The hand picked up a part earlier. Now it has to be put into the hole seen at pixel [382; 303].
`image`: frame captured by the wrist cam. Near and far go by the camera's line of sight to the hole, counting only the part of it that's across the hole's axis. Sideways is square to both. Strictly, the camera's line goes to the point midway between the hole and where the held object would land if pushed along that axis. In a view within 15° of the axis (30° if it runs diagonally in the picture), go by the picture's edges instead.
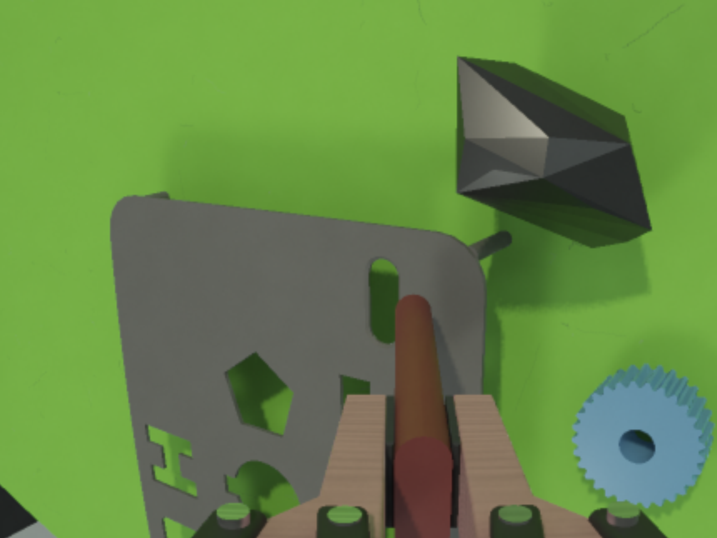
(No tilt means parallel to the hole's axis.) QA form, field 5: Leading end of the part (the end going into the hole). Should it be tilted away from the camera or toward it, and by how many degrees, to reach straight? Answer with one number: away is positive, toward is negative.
-27.5°
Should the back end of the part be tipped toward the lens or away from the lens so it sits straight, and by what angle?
Away from the lens, 27.5°
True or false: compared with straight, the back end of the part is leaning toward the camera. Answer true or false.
true
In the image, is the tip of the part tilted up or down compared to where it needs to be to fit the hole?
up
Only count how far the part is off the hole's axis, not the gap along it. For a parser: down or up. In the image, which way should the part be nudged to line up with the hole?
up
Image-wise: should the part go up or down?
Up
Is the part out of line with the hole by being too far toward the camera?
Yes
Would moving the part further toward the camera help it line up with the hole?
No
